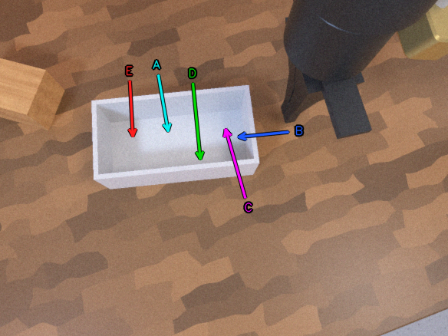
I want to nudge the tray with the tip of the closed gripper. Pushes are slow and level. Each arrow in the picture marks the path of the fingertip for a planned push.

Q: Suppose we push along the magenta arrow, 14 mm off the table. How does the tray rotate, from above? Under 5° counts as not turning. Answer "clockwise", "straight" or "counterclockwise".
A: counterclockwise
